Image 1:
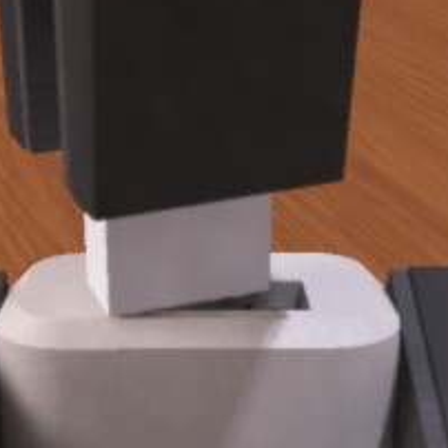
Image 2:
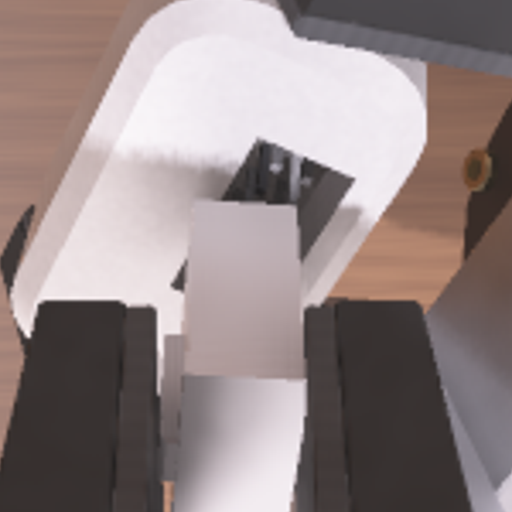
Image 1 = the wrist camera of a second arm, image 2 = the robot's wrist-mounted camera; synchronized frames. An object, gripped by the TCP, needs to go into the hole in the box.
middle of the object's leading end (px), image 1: (178, 288)
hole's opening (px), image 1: (222, 295)
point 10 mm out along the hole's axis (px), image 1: (223, 192)
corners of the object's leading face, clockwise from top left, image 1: (87, 284), (239, 261), (269, 292), (108, 319)
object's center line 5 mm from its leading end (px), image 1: (177, 239)
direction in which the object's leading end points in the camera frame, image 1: [-0.01, 0.93, 0.37]
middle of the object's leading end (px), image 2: (235, 278)
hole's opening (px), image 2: (260, 234)
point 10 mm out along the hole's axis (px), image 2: (250, 324)
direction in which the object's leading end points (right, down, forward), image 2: [-0.02, -0.66, 0.75]
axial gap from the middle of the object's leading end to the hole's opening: 1 mm
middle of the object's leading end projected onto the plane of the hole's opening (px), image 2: (236, 273)
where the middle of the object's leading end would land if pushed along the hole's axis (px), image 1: (178, 295)

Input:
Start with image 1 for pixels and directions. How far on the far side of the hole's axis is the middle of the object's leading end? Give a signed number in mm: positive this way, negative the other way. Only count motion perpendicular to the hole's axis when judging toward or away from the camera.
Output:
0

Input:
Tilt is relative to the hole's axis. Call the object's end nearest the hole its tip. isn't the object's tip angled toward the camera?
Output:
no

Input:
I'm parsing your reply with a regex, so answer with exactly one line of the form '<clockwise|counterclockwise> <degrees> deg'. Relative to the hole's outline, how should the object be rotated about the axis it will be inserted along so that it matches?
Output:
clockwise 19.7 deg

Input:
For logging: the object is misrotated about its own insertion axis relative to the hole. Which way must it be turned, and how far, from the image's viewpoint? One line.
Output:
clockwise 19.7 degrees

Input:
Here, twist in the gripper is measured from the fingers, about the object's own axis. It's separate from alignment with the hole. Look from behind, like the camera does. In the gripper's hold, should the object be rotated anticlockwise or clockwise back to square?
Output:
It should be rotated anticlockwise by 4.7 degrees.
